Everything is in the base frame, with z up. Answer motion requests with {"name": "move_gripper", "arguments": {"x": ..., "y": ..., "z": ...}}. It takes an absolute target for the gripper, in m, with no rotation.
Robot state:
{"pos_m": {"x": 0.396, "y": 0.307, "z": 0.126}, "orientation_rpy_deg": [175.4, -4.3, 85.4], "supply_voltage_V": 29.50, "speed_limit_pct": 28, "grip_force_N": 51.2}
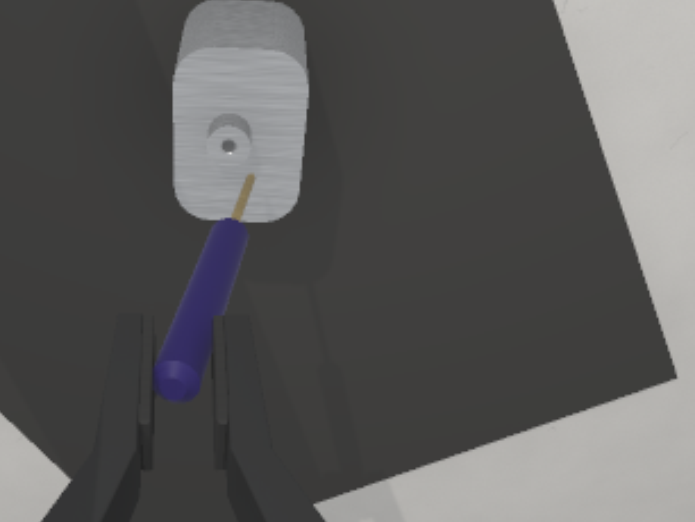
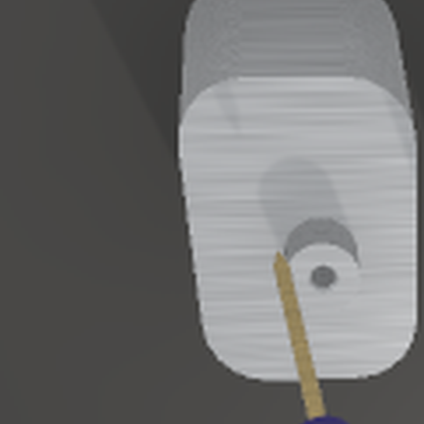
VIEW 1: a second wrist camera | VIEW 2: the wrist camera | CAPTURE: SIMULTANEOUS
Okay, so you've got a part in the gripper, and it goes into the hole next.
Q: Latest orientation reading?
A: [175.4, -4.3, 85.4]
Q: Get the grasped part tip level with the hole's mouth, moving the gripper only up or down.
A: {"name": "move_gripper", "arguments": {"x": 0.396, "y": 0.307, "z": 0.124}}
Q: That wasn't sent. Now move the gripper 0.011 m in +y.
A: {"name": "move_gripper", "arguments": {"x": 0.396, "y": 0.318, "z": 0.126}}
